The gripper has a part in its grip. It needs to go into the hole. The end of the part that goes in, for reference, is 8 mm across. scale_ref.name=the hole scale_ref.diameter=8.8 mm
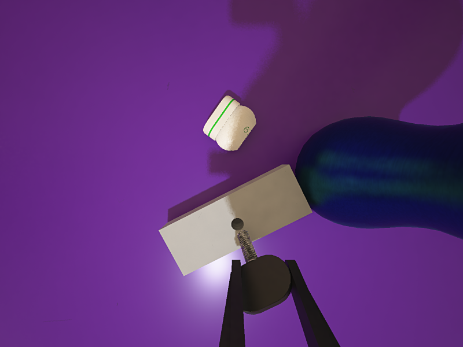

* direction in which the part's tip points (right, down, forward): [-0.25, -0.56, 0.79]
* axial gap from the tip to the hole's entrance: 3 mm
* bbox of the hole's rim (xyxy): [231, 218, 243, 230]
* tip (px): (242, 233)
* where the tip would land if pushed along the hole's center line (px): (242, 232)
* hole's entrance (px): (237, 224)
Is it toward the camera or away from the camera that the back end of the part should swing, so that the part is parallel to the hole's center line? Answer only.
toward
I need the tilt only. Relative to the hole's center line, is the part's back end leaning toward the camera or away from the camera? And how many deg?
away, 33°
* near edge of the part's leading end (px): (242, 229)
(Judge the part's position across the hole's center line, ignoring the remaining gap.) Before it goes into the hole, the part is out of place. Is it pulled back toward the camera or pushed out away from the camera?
Pushed out
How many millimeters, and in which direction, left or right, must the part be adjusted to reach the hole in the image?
2 mm, left
